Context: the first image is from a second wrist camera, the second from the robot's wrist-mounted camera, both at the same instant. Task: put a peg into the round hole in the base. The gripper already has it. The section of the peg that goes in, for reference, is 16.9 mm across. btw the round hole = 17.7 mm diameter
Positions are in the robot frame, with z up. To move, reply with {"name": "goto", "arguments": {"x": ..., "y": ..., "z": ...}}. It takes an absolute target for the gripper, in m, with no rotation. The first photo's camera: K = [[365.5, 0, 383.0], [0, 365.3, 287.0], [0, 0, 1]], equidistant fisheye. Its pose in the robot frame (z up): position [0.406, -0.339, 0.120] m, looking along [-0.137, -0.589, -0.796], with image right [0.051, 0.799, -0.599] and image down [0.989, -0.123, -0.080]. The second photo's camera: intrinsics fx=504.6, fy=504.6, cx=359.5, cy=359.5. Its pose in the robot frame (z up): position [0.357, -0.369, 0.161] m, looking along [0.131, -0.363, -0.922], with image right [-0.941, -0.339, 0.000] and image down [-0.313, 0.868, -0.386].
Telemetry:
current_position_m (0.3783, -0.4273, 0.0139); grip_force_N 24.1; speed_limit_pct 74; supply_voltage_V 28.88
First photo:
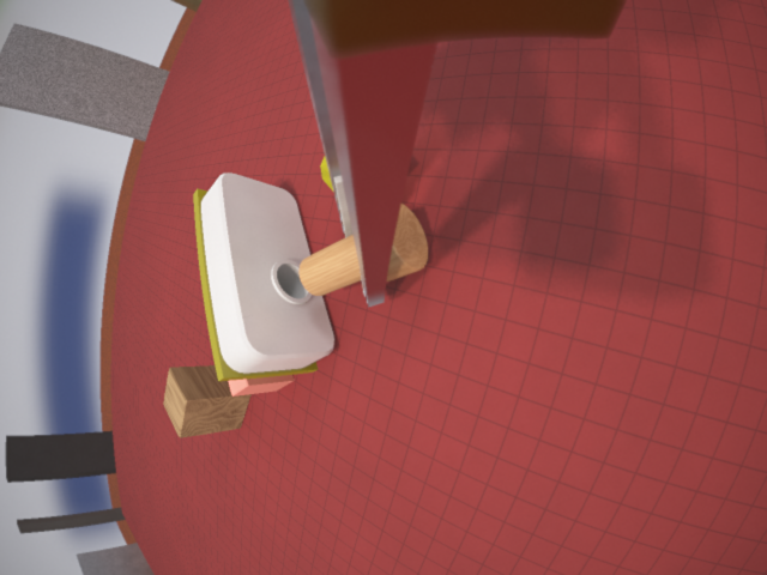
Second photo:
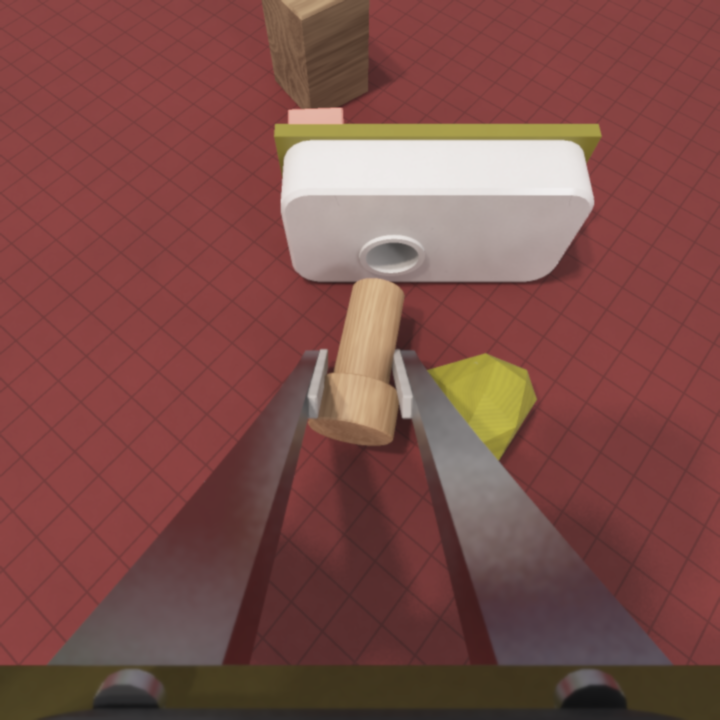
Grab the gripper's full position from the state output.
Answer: (0.3783, -0.4273, 0.0139)

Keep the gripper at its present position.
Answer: {"name": "goto", "arguments": {"x": 0.3783, "y": -0.4273, "z": 0.0139}}

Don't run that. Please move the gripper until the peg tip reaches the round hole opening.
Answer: {"name": "goto", "arguments": {"x": 0.3783, "y": -0.4412, "z": 0.0141}}
